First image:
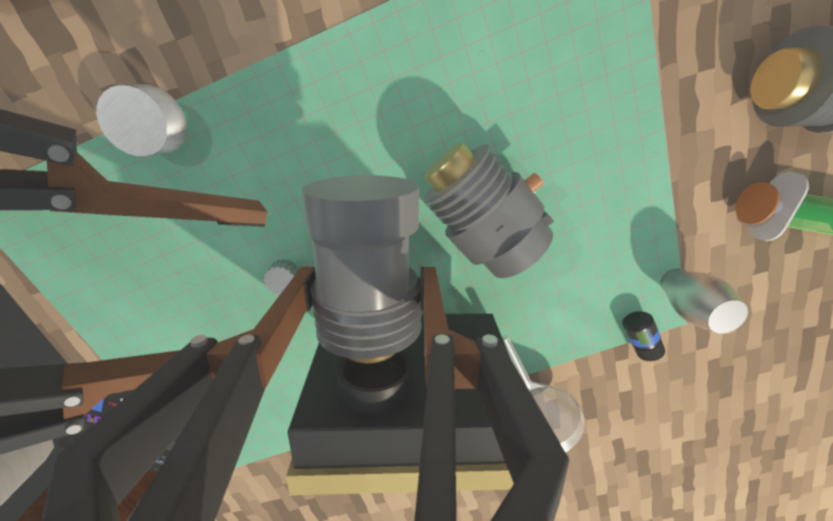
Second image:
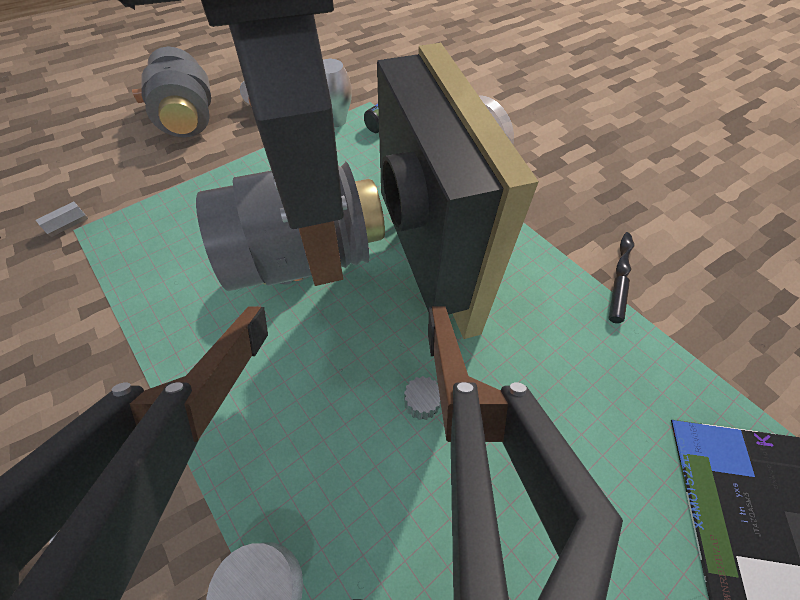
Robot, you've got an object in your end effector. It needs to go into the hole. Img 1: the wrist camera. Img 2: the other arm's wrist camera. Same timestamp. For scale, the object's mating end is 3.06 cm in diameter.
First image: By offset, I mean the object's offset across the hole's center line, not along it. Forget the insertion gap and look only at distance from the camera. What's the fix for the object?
Move it toward the camera.
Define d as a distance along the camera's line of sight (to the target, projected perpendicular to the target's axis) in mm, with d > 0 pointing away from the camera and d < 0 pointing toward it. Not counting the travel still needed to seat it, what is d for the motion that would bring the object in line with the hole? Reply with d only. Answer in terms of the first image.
-5.8
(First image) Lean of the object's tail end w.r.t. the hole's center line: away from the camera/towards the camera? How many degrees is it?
0°
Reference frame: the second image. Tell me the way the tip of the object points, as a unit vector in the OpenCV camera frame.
[0.96, -0.23, 0.17]
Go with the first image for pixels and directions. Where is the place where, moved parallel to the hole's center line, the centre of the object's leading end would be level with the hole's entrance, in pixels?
(371, 357)
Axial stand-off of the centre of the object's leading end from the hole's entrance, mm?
8.3 mm
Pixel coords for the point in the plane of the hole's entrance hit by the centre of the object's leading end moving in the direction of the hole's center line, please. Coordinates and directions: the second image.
(393, 206)
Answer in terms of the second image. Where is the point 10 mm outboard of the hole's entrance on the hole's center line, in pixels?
(372, 198)
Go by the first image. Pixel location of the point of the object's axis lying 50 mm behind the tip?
(365, 250)
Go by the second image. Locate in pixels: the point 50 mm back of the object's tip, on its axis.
(276, 230)
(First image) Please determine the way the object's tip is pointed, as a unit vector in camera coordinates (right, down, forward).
[0.00, 0.92, 0.40]
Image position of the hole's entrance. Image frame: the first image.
(375, 364)
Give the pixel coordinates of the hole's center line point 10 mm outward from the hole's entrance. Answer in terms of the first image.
(374, 347)
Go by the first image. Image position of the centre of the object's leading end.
(370, 344)
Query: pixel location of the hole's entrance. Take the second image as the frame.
(391, 194)
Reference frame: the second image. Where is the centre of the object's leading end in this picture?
(377, 209)
